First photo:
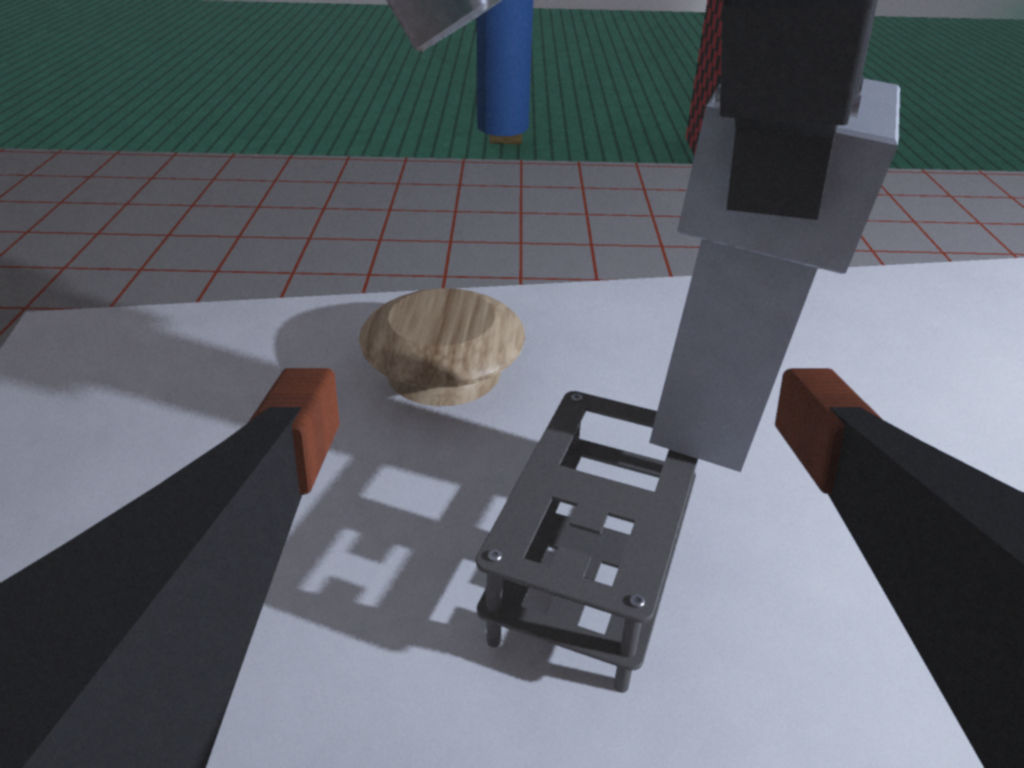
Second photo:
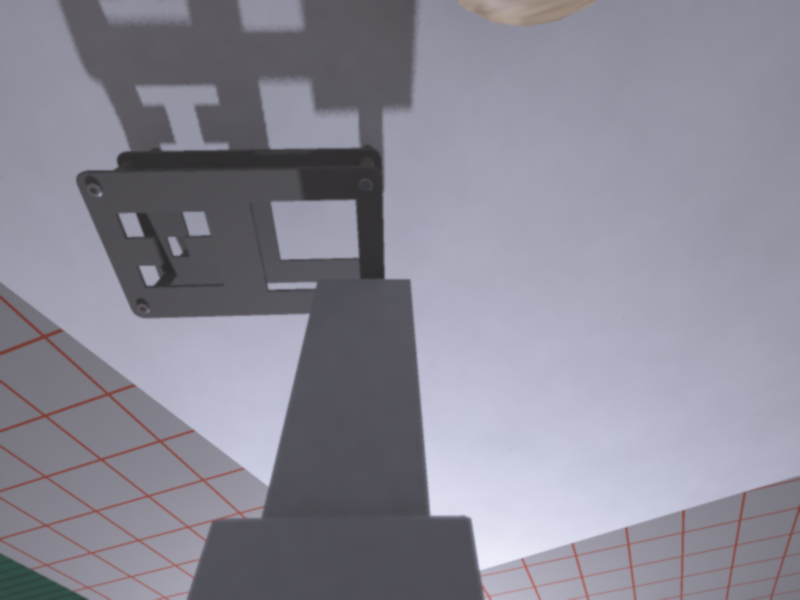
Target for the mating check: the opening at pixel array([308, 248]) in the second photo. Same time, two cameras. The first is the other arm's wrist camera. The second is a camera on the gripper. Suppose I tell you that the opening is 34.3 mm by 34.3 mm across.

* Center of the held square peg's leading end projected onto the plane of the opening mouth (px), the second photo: (365, 310)
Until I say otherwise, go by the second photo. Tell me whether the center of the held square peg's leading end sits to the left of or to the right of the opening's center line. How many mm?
Right, 24 mm
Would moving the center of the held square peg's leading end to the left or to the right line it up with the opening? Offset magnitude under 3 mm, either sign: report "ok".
Left
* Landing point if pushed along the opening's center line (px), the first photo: (701, 434)
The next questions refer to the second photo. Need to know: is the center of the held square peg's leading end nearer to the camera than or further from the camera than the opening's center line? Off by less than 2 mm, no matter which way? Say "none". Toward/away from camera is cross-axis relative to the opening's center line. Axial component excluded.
Further
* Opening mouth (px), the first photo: (618, 447)
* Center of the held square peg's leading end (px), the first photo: (703, 428)
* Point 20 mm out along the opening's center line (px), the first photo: (624, 404)
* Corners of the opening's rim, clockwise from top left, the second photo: (249, 202), (355, 200), (360, 289), (267, 291)
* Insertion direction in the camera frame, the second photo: [-0.04, -0.55, 0.84]
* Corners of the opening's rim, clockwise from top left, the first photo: (586, 407), (675, 430), (654, 491), (558, 464)
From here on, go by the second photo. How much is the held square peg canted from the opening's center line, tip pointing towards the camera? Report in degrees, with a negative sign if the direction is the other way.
4
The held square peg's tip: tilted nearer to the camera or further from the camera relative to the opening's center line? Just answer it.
Nearer
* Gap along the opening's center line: 3 mm
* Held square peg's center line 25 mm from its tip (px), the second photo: (362, 362)
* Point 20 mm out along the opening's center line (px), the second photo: (300, 277)
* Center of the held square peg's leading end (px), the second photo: (365, 314)
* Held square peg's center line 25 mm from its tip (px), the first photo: (719, 376)
